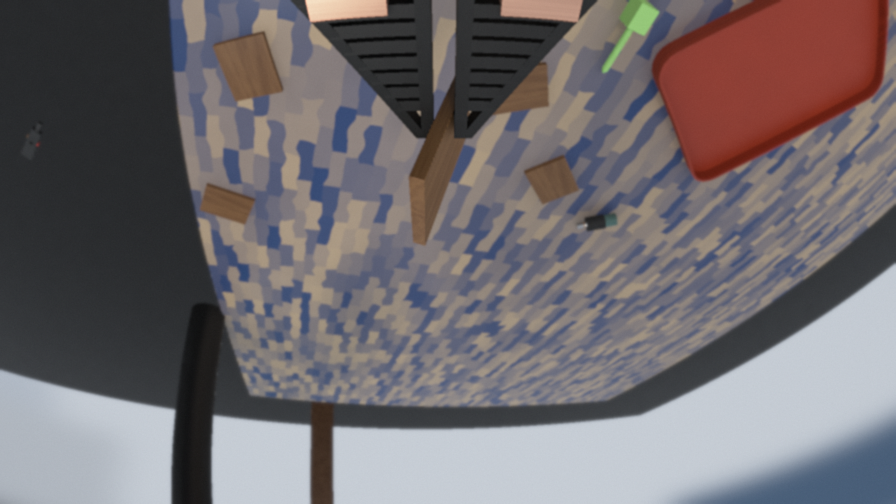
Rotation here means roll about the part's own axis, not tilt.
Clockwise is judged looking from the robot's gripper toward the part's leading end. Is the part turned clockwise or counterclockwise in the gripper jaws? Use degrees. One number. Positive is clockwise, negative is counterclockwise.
+18
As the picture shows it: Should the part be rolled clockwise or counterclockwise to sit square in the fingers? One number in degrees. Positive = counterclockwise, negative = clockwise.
+18
